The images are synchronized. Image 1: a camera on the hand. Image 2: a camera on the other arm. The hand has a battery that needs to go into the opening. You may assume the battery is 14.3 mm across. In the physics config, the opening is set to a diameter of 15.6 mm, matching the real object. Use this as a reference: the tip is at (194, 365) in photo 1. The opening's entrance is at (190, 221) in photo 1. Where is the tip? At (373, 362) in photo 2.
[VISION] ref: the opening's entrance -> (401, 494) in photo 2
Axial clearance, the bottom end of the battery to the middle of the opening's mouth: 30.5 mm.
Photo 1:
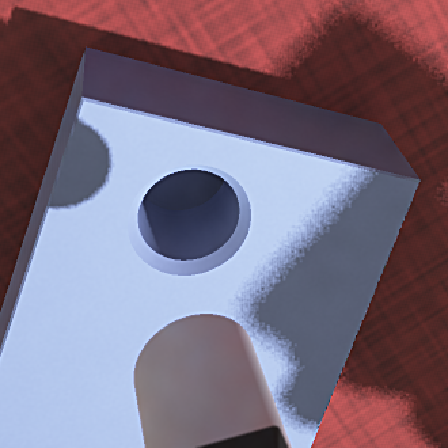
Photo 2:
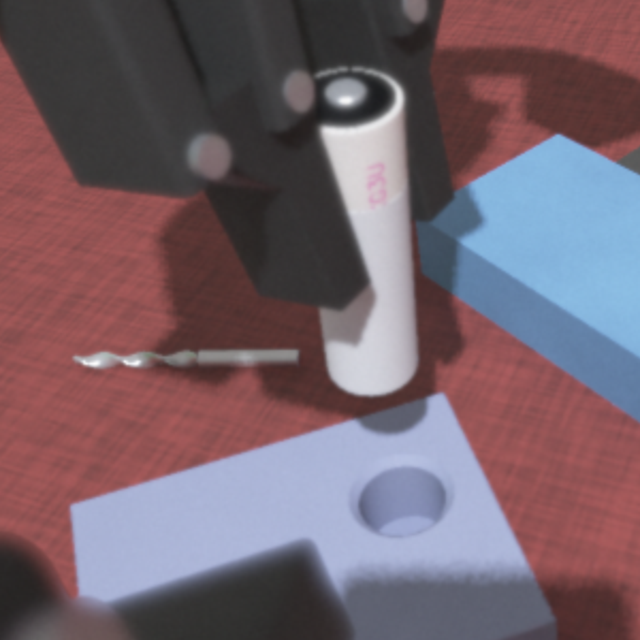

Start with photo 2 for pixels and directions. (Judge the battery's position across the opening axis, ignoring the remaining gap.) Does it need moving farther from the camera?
No.
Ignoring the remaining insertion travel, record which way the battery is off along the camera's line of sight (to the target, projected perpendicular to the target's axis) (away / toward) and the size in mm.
Away, 2.0 mm
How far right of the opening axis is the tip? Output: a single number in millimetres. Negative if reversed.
-1.1
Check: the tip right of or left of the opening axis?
Left
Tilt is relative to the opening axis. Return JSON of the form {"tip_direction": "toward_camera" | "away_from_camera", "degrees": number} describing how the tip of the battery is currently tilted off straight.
{"tip_direction": "away_from_camera", "degrees": 5}
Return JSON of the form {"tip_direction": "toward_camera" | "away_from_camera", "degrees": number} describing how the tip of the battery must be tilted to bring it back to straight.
{"tip_direction": "toward_camera", "degrees": 5}
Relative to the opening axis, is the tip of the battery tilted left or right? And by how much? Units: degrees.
Left, 3°
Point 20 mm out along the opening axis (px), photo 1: (204, 305)
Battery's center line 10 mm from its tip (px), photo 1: (212, 430)
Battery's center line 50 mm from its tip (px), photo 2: (346, 97)
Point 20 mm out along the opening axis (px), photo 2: (388, 415)
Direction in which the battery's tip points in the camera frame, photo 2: [0.00, 0.71, 0.71]
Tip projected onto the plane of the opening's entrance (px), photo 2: (393, 486)
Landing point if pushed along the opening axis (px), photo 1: (175, 222)
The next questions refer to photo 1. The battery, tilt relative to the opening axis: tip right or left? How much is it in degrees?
Left, 5°
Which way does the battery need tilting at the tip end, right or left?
Right
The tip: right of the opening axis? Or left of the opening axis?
Left
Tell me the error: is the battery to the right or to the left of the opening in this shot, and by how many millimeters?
To the left, 2.3 millimeters
